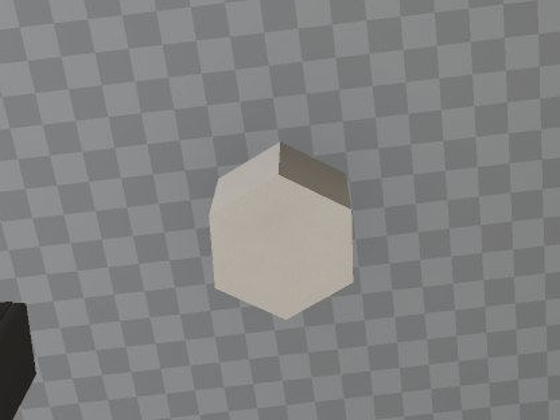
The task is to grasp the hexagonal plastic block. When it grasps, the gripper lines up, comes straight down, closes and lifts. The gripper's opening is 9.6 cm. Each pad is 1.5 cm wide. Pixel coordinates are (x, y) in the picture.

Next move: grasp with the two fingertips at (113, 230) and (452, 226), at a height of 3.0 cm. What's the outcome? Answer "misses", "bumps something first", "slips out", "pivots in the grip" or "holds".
misses
